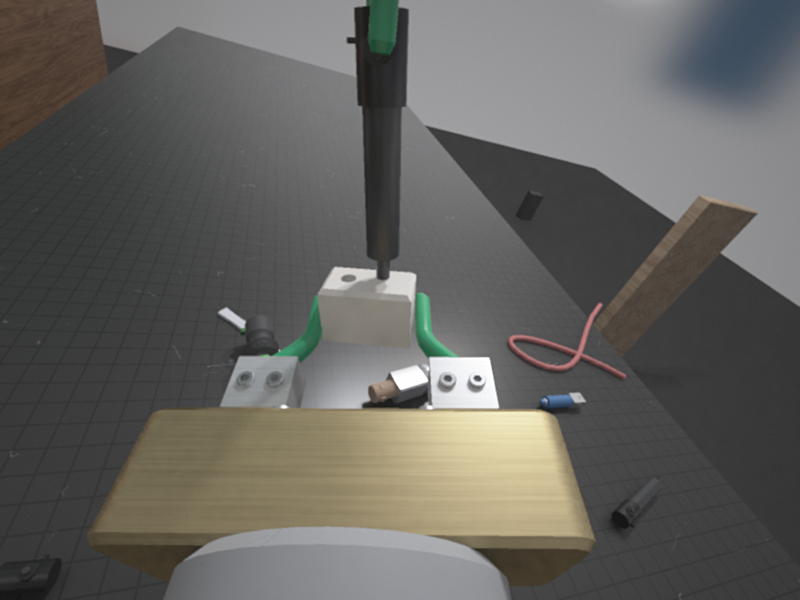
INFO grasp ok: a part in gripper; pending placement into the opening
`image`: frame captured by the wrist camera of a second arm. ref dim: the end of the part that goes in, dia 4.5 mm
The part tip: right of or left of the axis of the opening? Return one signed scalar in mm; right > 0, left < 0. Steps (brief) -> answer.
Tip at (383, 277), opening at (348, 278)
Gap along the axis ≈ 0.1 mm
Pushed straight in, it lands at (383, 277)
Its miss has a component of 34.7 px right
Scale that way ≈ 3.04 px/mm
Offset = 34.7 / 3.04 = 11.4 mm
=> 11.4
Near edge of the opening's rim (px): (348, 282)
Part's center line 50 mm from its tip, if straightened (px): (382, 108)
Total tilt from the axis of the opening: 0°
